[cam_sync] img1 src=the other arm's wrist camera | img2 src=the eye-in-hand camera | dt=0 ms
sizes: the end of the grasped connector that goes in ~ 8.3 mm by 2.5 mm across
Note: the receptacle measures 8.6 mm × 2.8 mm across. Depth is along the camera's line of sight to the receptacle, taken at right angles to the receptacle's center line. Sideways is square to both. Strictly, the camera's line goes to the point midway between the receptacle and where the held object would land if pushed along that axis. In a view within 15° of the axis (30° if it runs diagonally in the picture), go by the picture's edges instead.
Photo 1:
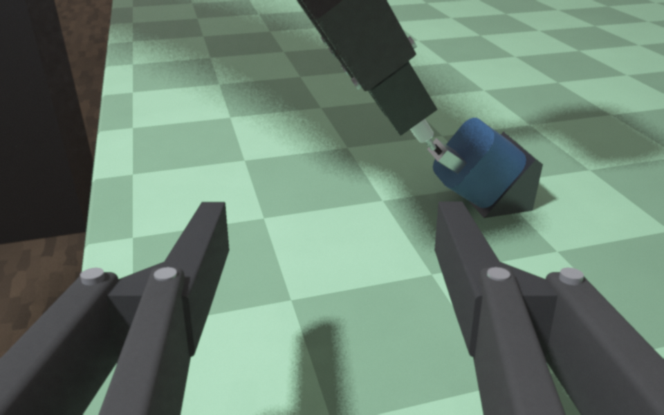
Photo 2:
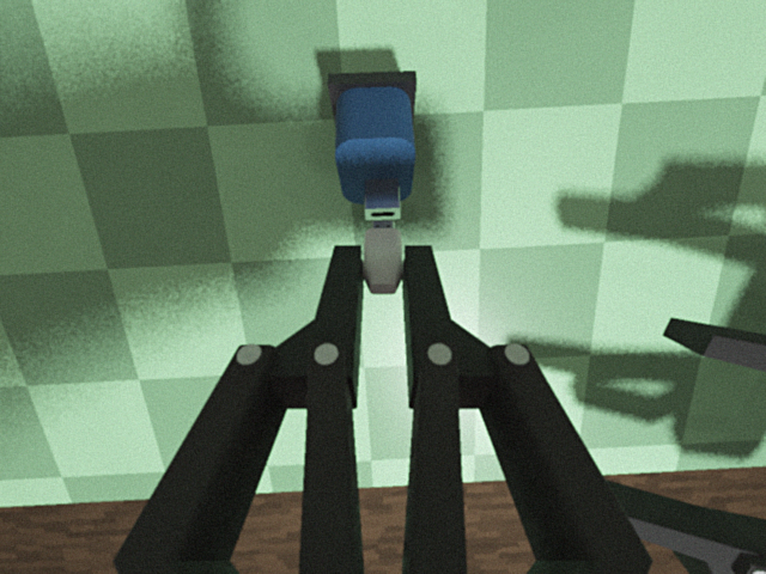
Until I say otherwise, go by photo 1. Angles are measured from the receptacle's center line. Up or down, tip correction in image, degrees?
Up 19°
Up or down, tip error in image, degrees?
Down 19°
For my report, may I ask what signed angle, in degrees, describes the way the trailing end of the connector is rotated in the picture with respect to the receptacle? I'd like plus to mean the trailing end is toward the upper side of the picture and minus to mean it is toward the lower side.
+19°
